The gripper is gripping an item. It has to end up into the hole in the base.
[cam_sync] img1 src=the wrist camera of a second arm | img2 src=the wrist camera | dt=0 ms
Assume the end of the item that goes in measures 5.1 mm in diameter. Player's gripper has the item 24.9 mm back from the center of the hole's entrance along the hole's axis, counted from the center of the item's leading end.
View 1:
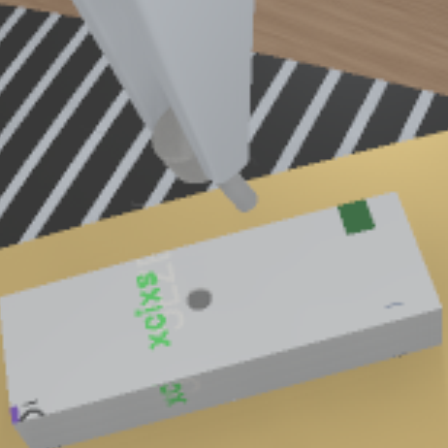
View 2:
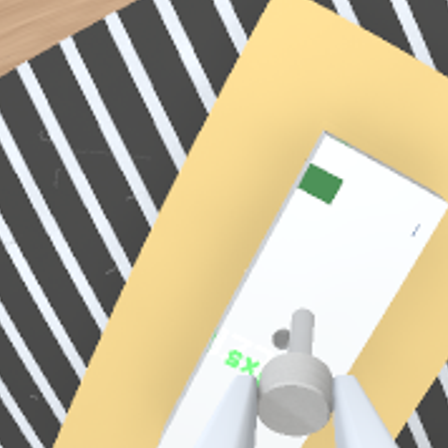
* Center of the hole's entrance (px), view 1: (199, 298)
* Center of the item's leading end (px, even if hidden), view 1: (247, 202)
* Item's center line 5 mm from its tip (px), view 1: (238, 191)
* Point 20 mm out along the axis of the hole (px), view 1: (182, 246)
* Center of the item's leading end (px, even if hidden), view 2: (303, 316)
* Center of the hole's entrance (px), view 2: (283, 340)
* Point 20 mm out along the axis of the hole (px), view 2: (282, 371)
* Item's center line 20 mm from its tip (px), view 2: (297, 376)
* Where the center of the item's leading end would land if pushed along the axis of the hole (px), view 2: (301, 283)
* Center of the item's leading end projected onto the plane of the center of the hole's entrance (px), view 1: (263, 270)
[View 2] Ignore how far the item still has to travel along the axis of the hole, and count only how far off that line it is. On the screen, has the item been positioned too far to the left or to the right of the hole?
It has been positioned too far to the right.
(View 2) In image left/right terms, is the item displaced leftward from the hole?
No
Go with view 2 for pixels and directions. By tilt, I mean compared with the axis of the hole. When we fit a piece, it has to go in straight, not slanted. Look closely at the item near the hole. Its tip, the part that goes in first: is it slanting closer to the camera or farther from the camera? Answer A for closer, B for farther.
A
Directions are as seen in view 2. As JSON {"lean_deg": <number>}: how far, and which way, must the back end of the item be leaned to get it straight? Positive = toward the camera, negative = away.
{"lean_deg": 17}
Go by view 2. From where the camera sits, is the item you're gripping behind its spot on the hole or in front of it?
In front
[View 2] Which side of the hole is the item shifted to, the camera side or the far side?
The camera side, 15.6 mm.
